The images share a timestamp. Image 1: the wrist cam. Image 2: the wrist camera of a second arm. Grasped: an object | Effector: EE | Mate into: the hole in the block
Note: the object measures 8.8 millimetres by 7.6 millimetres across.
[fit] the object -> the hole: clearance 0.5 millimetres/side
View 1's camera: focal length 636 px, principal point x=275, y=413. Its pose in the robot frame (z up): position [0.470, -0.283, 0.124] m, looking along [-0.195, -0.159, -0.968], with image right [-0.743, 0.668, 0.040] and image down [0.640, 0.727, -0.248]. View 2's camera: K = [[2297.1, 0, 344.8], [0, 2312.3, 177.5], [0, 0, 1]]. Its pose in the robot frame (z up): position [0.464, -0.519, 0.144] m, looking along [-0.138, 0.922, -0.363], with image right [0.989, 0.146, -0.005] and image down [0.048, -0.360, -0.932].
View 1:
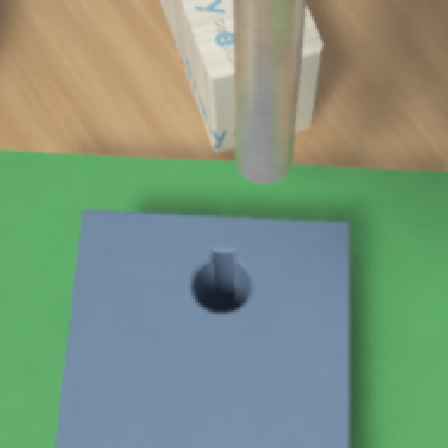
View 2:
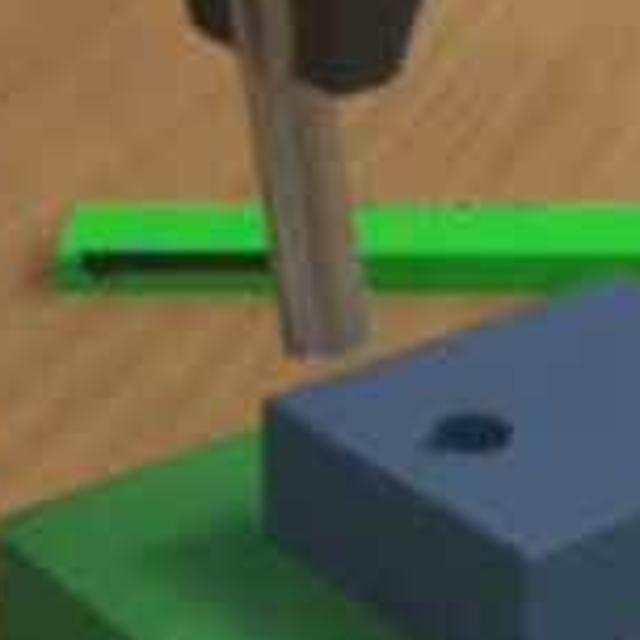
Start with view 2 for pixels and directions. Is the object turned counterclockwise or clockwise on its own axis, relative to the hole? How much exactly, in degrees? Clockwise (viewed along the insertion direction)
counterclockwise, 1.6 degrees
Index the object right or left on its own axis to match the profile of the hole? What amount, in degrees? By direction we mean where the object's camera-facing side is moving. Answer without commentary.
left, 1.6 degrees
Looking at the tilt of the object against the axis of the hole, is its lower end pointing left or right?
right
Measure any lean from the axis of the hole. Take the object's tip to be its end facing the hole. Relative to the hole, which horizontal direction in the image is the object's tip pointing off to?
Right
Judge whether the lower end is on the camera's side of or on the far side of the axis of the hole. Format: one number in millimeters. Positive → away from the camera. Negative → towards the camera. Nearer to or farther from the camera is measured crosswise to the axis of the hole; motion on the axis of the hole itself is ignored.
-3.7
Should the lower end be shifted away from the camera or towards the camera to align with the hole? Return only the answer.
away
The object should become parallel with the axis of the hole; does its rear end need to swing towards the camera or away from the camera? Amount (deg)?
away, 5.3 degrees
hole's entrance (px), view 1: x=222, y=284
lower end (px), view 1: x=264, y=161
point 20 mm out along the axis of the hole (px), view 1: x=214, y=208
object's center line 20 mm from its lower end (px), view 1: x=269, y=18
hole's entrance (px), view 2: x=466, y=431
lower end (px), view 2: x=331, y=337
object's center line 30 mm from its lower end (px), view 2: x=290, y=48
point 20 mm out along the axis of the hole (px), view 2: x=469, y=244
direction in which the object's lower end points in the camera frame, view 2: [0.12, 0.89, 0.44]
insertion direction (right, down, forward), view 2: [0.01, 0.93, 0.36]
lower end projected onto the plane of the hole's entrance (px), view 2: x=332, y=448
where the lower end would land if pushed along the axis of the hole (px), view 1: x=262, y=210
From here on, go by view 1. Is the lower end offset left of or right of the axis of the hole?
right
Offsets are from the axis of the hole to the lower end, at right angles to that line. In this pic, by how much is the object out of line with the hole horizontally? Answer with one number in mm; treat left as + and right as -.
-6.3 mm
